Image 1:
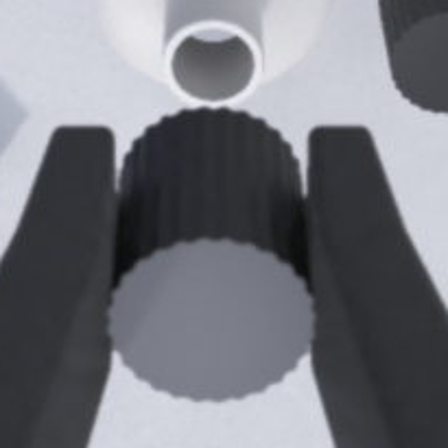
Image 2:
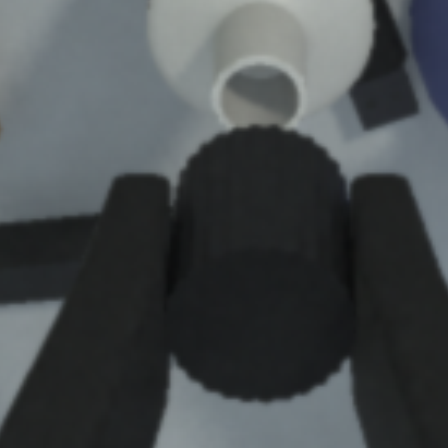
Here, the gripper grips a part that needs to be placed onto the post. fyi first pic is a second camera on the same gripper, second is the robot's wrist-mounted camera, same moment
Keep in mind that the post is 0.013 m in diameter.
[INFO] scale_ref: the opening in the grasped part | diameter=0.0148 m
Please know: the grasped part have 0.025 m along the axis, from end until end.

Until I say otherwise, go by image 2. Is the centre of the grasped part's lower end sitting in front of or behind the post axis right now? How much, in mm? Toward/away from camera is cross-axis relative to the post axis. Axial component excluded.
in front, 0.7 mm

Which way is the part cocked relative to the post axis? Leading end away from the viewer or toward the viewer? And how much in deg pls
0.0 deg

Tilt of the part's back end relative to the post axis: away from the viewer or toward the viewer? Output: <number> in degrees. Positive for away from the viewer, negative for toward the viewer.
0.0
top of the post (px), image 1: (213, 65)
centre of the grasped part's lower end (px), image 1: (210, 183)
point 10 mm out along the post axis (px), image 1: (213, 106)
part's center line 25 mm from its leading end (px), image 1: (211, 322)
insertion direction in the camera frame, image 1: [0.00, -0.53, 0.85]
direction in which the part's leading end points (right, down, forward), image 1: [-0.01, -0.53, 0.85]
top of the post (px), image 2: (259, 99)
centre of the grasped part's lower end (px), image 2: (261, 199)
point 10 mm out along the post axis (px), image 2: (259, 137)
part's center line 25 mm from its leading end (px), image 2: (260, 327)
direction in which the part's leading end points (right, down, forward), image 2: [0.01, -0.53, 0.85]
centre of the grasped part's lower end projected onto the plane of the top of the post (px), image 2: (261, 95)
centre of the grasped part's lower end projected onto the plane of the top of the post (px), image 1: (211, 70)
